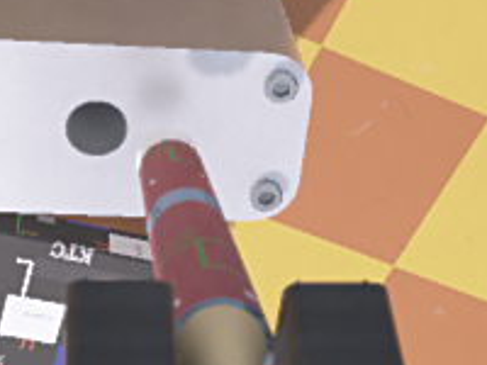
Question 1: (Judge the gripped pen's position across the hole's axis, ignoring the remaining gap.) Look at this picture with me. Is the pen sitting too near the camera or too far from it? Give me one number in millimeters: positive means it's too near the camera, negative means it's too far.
-0.8 mm

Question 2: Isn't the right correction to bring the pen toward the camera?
Yes

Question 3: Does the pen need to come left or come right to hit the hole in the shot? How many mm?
Left, 11.0 mm

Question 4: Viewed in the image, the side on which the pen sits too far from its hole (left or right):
Right

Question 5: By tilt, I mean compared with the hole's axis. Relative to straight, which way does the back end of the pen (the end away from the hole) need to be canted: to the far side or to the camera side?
Far side
